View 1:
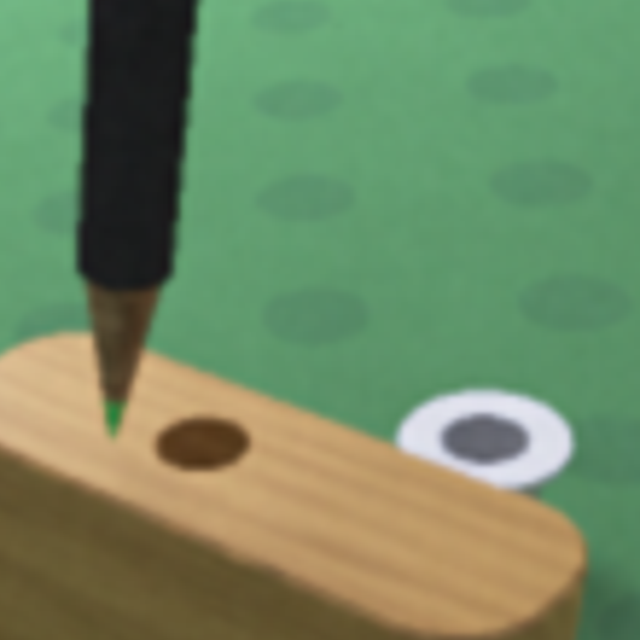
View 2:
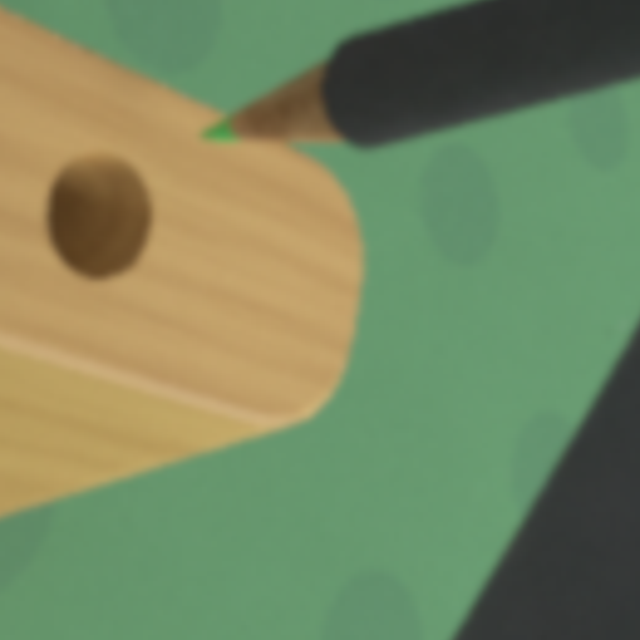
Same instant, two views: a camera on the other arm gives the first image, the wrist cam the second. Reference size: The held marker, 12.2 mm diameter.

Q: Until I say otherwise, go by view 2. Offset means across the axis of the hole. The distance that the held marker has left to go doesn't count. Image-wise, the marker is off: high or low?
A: High
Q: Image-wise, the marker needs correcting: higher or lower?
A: Lower
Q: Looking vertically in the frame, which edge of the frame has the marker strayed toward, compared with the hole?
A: The top edge
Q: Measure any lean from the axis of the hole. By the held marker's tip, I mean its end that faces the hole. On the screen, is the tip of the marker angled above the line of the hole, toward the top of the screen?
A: Yes
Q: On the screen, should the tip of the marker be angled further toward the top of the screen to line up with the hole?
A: No
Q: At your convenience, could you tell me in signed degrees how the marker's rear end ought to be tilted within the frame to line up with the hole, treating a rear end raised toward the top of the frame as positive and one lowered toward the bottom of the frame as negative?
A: +3°
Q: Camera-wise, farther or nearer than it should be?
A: Farther
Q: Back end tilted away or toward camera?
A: toward
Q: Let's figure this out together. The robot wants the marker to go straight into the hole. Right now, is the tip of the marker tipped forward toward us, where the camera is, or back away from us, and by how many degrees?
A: Back away from us, 7 degrees.
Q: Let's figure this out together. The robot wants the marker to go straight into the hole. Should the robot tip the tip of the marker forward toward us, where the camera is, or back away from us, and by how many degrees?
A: Forward toward us, 7 degrees.
